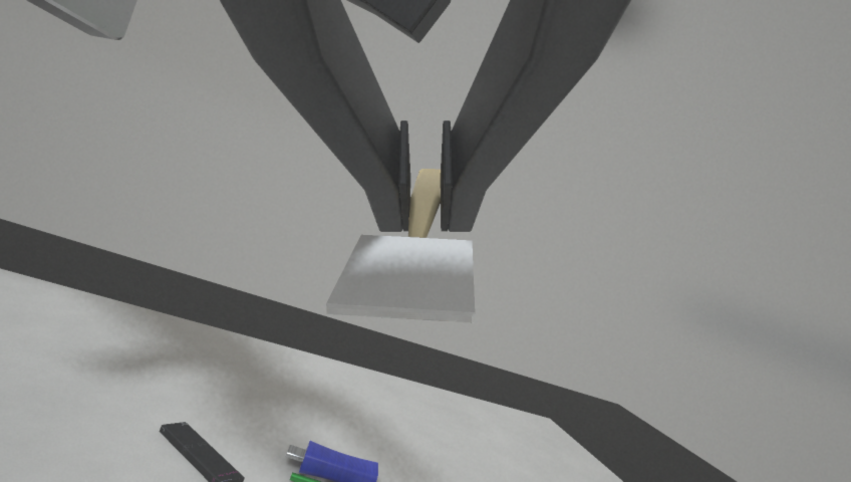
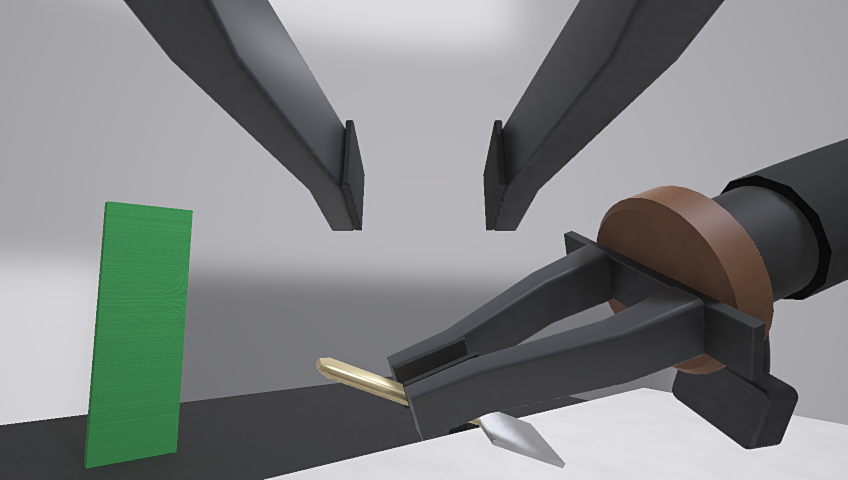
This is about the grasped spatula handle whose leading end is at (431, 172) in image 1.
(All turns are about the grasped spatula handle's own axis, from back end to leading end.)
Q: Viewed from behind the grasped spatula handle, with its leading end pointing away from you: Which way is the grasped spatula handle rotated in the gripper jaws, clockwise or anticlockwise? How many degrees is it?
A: 2° clockwise
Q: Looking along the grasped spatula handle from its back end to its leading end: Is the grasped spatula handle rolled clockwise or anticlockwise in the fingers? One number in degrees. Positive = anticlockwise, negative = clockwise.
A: -2
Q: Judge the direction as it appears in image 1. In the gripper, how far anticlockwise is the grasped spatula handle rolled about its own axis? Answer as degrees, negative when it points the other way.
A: -2
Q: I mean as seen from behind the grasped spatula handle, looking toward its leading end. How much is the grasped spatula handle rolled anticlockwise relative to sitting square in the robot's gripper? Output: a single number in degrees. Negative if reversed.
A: -2
